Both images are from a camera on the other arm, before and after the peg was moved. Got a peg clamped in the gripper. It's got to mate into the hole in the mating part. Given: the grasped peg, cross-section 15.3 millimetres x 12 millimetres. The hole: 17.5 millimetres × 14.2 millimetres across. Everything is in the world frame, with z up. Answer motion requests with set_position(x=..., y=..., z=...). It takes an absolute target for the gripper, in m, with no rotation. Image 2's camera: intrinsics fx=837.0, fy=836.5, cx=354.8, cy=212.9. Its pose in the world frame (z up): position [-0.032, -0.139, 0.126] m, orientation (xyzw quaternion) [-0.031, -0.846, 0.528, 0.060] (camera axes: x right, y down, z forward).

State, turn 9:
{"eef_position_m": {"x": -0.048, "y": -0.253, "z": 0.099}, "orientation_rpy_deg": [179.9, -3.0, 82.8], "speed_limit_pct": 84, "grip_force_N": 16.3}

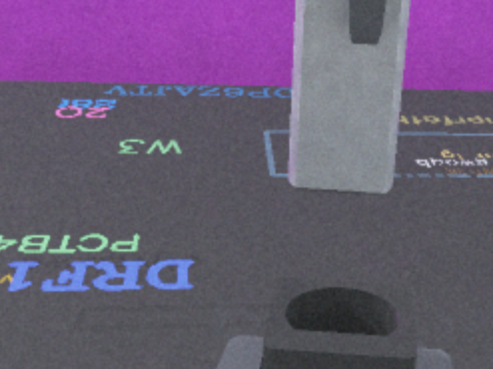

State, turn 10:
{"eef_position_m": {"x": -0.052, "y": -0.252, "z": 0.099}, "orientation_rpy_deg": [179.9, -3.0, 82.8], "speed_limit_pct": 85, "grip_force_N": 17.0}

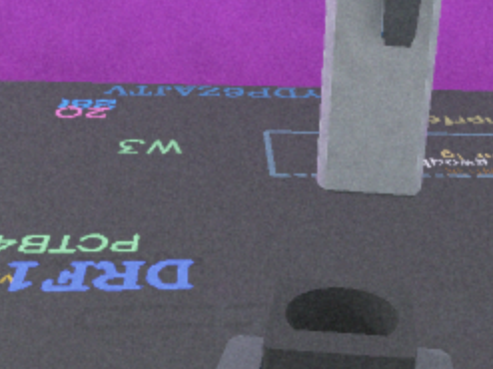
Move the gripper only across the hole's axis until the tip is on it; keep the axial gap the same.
set_position(x=-0.049, y=-0.250, z=0.099)
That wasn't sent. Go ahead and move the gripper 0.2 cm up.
set_position(x=-0.052, y=-0.252, z=0.101)
